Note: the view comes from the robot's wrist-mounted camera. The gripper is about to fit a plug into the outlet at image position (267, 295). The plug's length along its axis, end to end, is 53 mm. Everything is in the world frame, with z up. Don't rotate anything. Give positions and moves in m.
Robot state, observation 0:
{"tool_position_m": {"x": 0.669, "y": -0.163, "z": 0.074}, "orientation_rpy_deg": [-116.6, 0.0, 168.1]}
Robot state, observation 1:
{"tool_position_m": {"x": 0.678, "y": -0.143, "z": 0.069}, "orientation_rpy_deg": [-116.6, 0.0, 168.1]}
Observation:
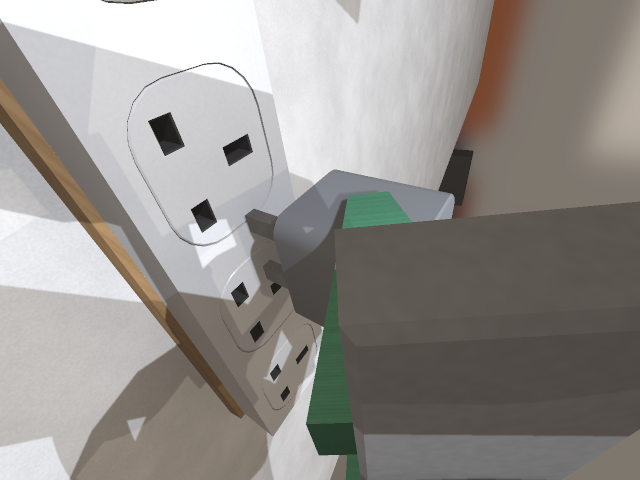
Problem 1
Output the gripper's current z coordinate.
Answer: 0.069
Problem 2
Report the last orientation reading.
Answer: [-116.6, 0.0, 168.1]
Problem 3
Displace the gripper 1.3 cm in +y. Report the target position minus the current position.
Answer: {"x": 0.000, "y": 0.013, "z": 0.000}
